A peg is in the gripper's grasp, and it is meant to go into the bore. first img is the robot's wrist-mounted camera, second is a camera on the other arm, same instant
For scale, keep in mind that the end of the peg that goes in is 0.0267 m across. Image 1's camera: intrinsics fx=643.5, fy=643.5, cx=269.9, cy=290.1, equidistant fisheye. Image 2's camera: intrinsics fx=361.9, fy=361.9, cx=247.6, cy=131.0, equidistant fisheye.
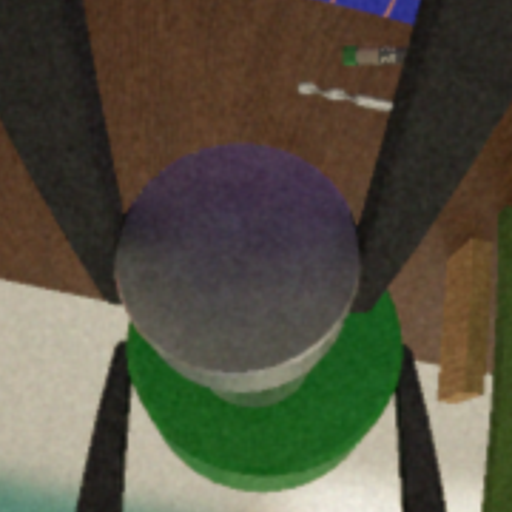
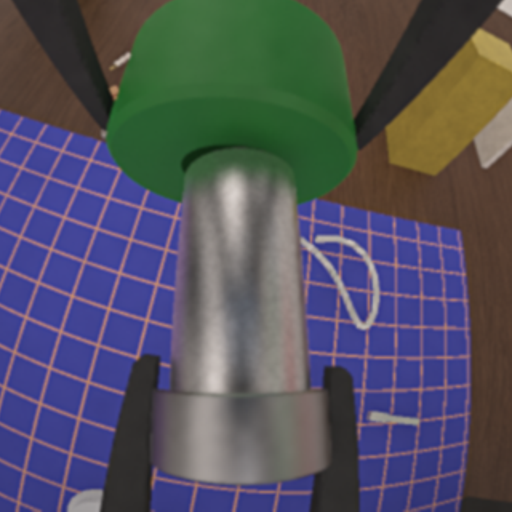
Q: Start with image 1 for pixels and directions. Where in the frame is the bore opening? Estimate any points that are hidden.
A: (263, 335)

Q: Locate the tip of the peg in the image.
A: (254, 350)

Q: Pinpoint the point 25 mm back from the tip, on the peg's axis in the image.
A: (249, 324)

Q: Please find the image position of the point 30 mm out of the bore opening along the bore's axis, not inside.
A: (266, 280)

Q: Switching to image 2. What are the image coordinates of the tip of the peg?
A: (239, 175)

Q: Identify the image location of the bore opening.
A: (231, 170)

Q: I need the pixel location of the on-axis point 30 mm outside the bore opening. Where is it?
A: (223, 284)

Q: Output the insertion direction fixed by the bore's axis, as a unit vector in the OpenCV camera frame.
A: [0.04, -0.84, 0.54]

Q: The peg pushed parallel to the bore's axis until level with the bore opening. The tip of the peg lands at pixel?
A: (240, 162)

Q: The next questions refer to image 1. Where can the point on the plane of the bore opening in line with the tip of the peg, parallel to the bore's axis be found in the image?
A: (253, 355)

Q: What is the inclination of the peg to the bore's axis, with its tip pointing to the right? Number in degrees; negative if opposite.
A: 2

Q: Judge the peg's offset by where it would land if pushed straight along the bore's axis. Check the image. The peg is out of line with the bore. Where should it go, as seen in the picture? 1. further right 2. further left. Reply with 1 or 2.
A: 1

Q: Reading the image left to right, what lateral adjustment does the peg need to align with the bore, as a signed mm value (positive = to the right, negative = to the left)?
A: +2.0 mm

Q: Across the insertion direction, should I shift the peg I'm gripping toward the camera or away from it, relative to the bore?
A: I should shift it away from the camera.

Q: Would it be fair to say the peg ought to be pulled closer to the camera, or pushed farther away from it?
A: pushed

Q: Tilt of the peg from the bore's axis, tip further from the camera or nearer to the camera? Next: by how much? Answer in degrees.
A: 8 degrees further

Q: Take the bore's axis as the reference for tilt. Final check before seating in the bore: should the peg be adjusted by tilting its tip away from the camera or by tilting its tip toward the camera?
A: It should be adjusted by tilting its tip 8° toward the camera.

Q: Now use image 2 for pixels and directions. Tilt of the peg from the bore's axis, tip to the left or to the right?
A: left

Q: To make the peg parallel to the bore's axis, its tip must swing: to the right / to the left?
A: right

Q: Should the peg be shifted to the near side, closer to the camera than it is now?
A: No
